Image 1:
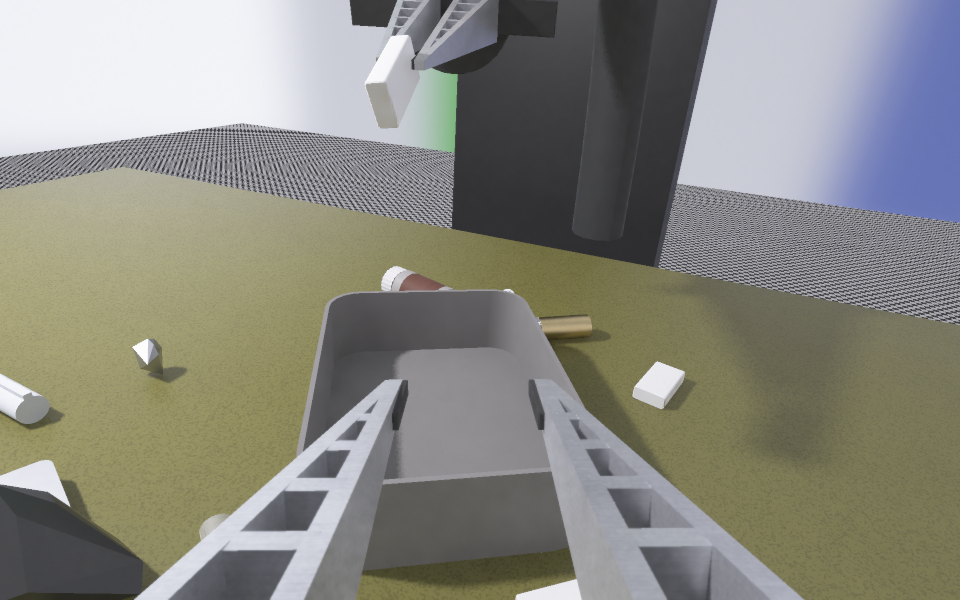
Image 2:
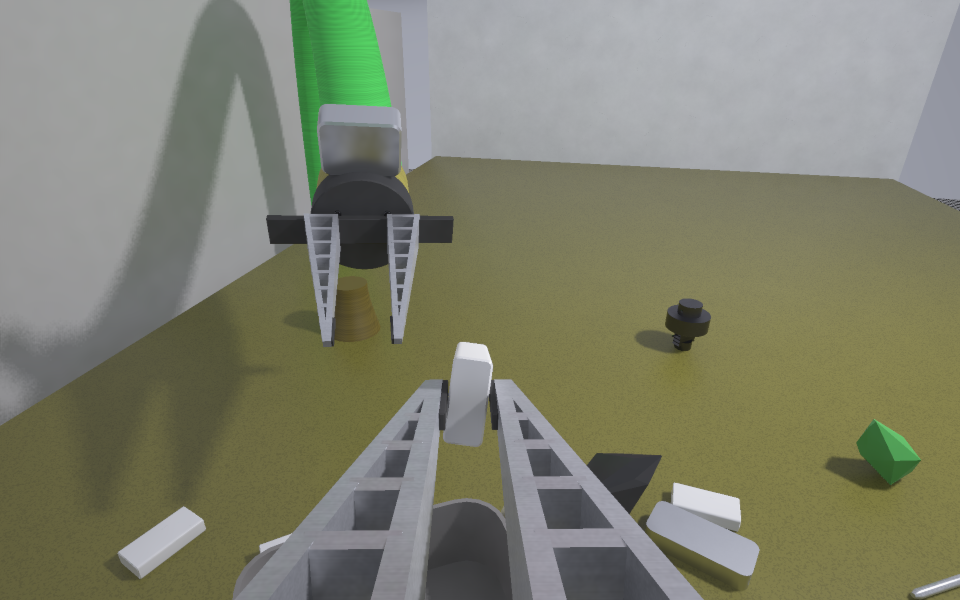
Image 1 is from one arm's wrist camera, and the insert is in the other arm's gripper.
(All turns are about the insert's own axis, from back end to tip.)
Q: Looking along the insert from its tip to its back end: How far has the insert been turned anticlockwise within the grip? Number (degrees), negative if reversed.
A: 8

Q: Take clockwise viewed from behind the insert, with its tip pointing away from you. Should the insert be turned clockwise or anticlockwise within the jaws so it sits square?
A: Anticlockwise

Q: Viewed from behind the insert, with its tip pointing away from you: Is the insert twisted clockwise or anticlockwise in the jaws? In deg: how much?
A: Clockwise, 8°

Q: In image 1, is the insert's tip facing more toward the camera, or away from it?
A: Toward
